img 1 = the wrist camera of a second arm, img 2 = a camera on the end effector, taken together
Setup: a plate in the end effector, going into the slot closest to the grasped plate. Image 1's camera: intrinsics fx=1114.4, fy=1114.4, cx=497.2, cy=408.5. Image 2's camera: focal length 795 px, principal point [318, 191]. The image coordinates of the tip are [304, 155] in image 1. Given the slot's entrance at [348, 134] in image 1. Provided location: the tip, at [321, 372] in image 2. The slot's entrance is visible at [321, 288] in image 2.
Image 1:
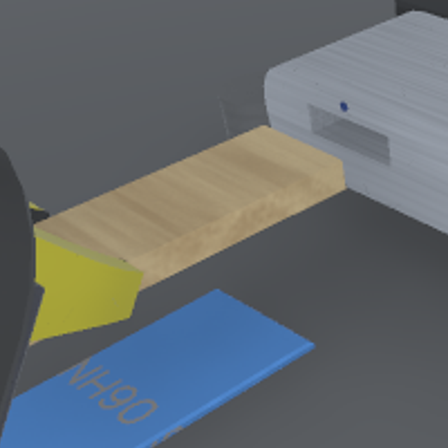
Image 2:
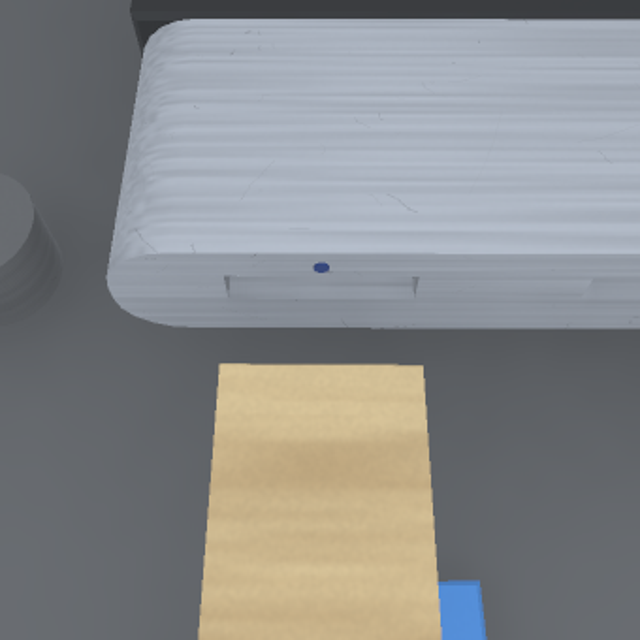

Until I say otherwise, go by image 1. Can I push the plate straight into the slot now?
Yes. It's lined up and straight, so push it straight in.
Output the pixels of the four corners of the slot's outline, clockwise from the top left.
[307, 103], [387, 136], [391, 167], [312, 132]
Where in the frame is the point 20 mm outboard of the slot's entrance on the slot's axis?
[271, 170]
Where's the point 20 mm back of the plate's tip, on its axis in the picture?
[222, 193]
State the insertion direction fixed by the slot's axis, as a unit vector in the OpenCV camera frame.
[0.69, -0.49, 0.54]
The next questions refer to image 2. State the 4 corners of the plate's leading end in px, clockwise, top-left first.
[219, 362], [423, 364], [417, 381], [224, 380]
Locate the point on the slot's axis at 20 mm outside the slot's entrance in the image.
[321, 440]
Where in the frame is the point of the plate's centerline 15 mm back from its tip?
[320, 499]
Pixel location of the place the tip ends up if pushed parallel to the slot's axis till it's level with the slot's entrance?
[321, 288]
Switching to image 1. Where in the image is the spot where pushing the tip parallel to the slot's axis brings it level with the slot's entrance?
[348, 135]
